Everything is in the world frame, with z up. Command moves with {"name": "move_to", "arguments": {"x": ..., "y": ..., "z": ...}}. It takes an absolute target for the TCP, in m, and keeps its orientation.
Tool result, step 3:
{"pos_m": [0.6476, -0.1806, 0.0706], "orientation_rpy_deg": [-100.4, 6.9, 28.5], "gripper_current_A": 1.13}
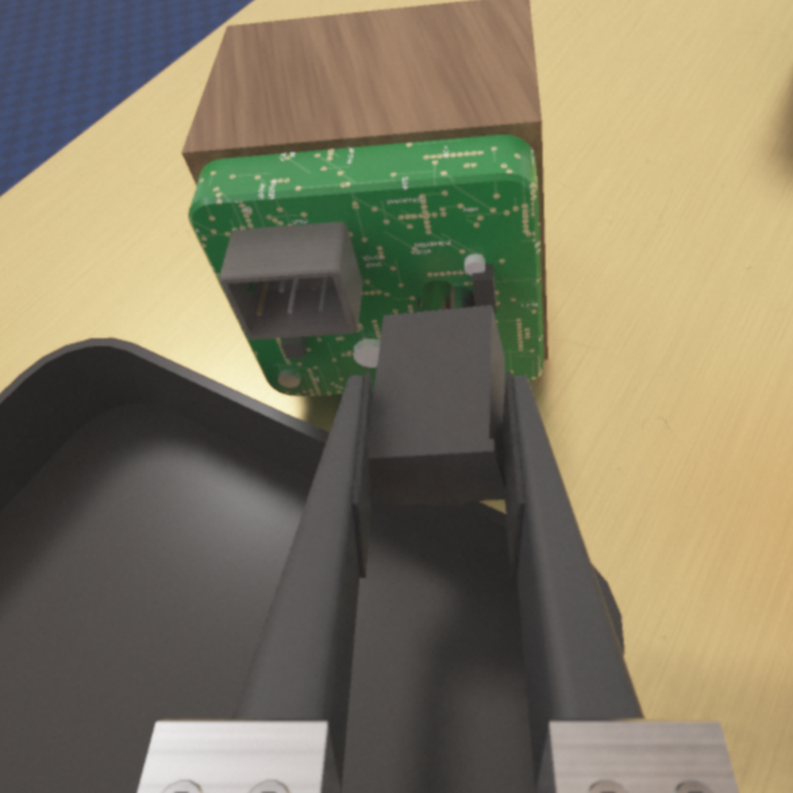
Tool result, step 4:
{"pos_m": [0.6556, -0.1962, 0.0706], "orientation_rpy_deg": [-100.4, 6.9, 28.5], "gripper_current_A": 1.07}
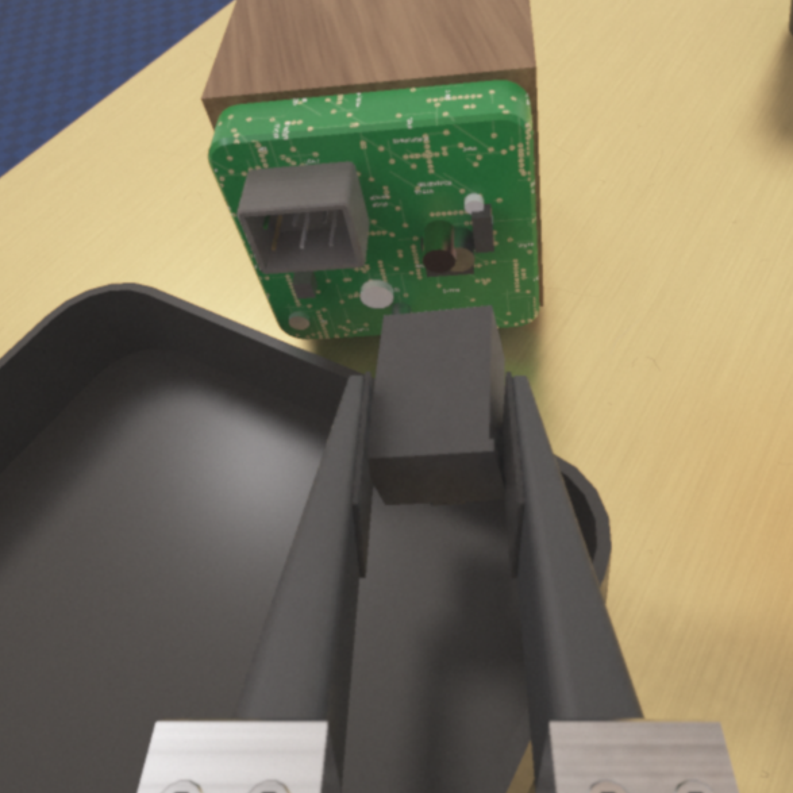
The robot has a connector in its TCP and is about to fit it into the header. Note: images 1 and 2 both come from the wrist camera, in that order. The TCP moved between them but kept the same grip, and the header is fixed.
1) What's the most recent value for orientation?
[-100.4, 6.9, 28.5]

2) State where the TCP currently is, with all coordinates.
[0.6556, -0.1962, 0.0706]

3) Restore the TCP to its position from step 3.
{"name": "move_to", "arguments": {"x": 0.6476, "y": -0.1806, "z": 0.0706}}
